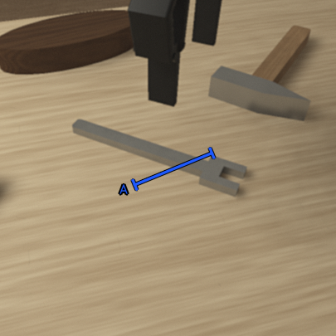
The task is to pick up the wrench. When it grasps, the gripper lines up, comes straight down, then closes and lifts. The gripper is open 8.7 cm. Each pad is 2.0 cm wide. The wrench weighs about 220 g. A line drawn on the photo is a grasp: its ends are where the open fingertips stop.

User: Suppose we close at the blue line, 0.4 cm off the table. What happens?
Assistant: It's held firmly, and lifts cleanly.
